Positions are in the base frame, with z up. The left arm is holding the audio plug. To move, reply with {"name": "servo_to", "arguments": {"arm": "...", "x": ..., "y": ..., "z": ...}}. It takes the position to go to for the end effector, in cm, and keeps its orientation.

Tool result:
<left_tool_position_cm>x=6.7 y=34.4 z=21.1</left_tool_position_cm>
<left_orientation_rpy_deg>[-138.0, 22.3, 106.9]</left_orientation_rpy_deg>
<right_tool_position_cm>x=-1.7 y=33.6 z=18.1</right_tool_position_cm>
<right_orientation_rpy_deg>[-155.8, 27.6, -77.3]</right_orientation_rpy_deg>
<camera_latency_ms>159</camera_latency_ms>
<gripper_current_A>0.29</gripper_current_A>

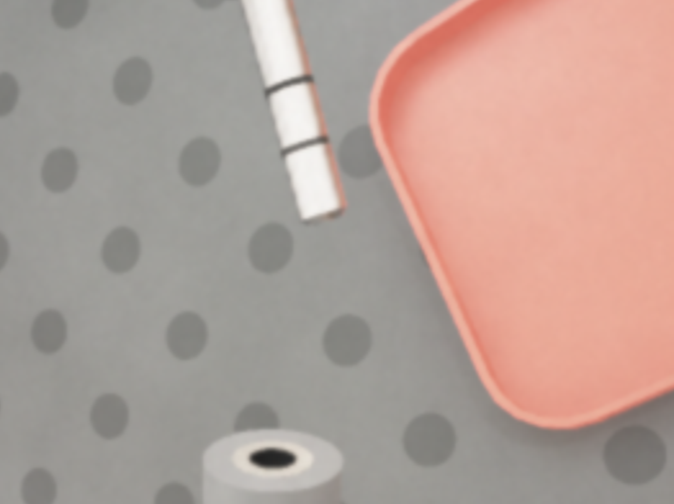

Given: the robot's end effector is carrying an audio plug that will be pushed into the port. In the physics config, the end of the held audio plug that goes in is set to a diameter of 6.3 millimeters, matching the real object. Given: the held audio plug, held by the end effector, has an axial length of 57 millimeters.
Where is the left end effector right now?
x=6.7 y=34.4 z=21.1
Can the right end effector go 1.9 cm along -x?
{"name": "servo_to", "arguments": {"arm": "right", "x": -3.6, "y": 33.6, "z": 18.1}}
